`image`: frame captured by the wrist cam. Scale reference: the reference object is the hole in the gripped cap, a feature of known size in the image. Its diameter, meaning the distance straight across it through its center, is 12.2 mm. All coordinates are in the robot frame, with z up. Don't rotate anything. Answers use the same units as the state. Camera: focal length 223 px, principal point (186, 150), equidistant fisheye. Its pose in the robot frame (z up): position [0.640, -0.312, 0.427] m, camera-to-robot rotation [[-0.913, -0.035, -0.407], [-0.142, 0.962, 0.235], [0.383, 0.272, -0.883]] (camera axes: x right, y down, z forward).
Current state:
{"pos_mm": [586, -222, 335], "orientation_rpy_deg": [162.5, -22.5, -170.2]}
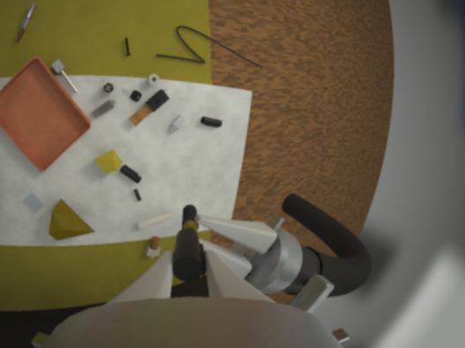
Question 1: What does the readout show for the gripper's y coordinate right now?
-222 mm
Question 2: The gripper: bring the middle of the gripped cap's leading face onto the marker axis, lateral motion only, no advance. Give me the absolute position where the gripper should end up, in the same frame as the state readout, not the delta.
[584, -222, 336]
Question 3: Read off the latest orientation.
[162.5, -22.5, -170.2]
